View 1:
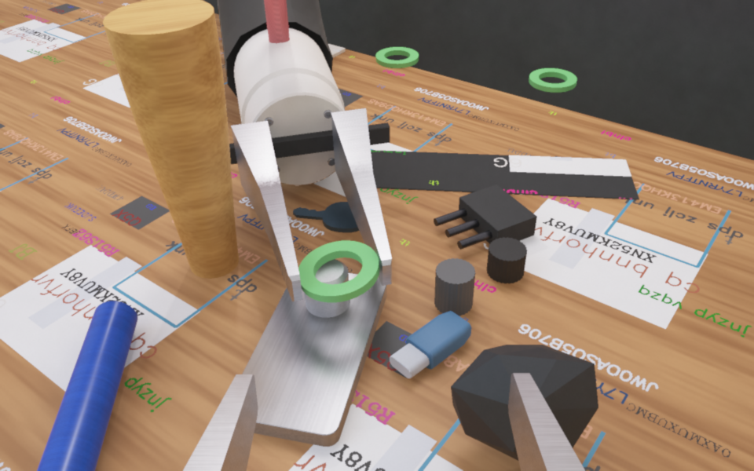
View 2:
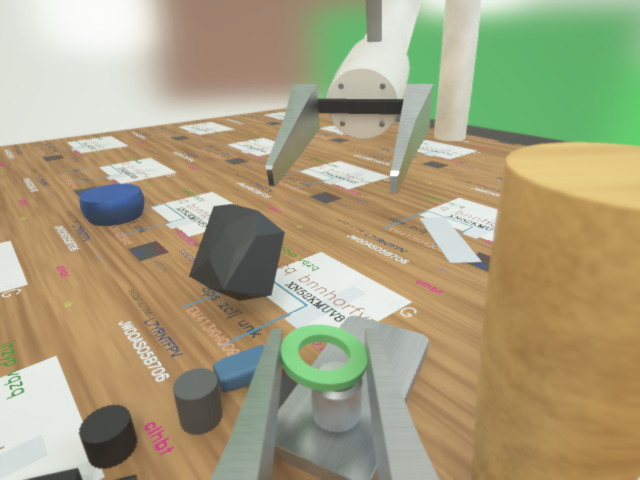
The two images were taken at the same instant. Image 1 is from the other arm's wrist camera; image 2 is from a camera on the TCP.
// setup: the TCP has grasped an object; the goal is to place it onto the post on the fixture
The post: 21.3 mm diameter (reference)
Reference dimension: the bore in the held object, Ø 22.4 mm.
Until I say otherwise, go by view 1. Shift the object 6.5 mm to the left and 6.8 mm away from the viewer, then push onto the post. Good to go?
Not yet. Tilt the object's tail end 7° to the right, pivoting on its leading end. Then make that move, and push it straight on.
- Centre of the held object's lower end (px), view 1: (339, 274)
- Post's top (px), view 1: (324, 269)
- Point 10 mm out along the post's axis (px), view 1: (323, 252)
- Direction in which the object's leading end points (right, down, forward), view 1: [0.14, 0.77, 0.62]
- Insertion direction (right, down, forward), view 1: [0.02, 0.79, 0.61]
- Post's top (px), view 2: (336, 376)
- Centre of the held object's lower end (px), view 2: (323, 359)
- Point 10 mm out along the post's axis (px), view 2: (337, 357)
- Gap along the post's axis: 2.4 mm
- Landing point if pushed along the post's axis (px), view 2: (323, 363)
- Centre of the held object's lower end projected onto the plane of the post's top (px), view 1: (339, 278)
